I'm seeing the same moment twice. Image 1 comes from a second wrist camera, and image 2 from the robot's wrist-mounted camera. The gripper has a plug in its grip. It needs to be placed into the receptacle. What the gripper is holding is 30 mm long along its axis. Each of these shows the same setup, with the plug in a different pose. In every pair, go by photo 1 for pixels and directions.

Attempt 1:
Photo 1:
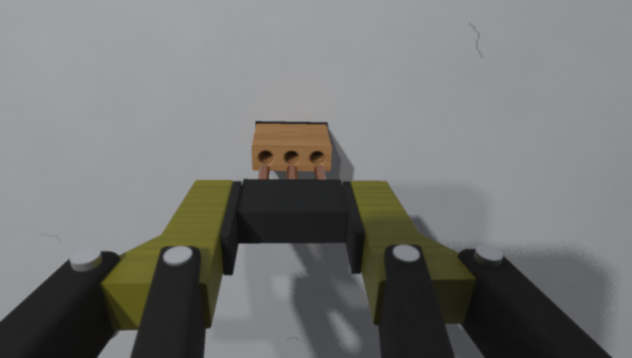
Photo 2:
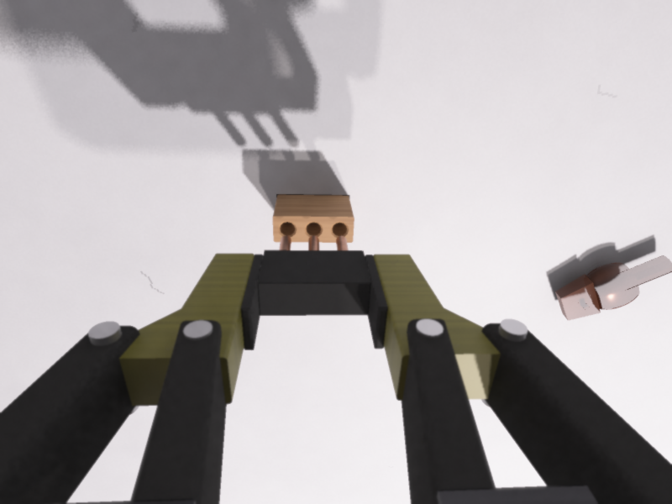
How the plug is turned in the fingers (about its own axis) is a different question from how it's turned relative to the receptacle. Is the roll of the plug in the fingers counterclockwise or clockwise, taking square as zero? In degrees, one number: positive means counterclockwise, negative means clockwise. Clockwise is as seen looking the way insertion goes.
0
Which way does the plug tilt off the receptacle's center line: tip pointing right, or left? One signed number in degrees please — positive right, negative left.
0
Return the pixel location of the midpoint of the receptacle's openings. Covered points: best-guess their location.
(291, 158)

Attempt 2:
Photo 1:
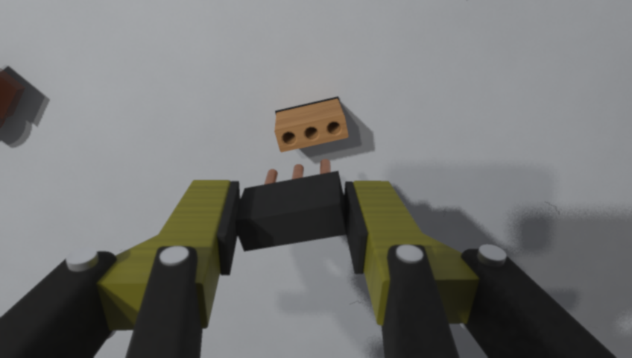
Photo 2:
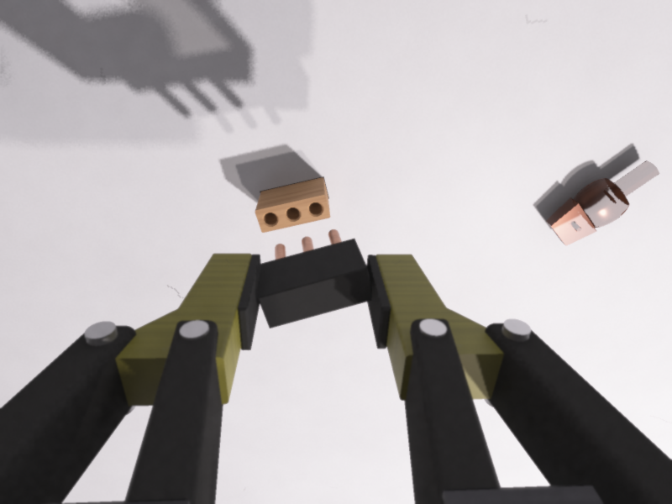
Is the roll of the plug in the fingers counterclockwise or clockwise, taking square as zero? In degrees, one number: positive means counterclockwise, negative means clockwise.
+15
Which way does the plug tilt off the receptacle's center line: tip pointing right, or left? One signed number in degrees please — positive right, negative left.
+5
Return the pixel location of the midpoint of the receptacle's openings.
(311, 133)

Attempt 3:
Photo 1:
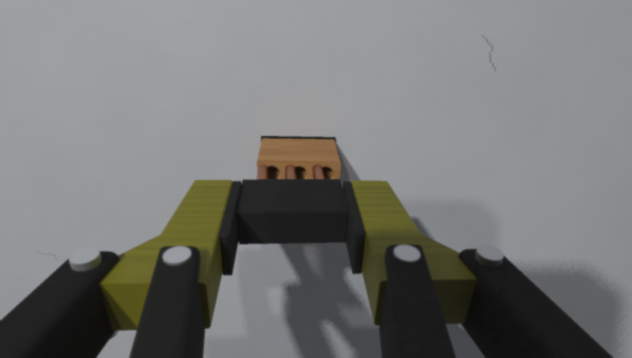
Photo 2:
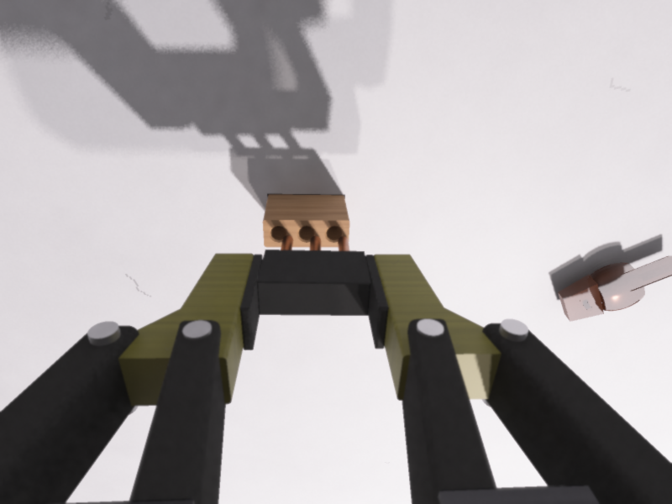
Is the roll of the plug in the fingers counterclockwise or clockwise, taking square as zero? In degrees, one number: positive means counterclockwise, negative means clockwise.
0
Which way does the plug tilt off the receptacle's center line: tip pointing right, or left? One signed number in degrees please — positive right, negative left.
-2
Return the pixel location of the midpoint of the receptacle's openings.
(298, 174)

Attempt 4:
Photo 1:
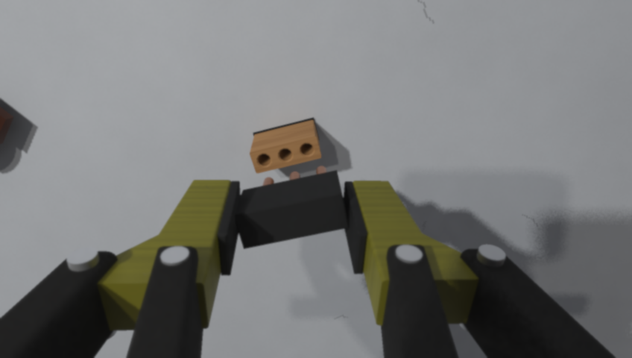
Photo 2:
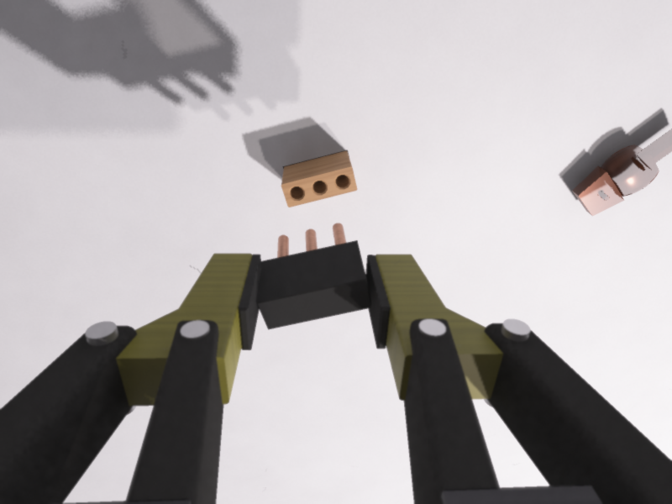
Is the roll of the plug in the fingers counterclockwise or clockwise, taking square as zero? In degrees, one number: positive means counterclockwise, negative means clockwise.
+14
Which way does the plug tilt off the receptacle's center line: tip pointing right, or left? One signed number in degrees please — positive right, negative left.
+2
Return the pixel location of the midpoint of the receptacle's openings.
(285, 155)
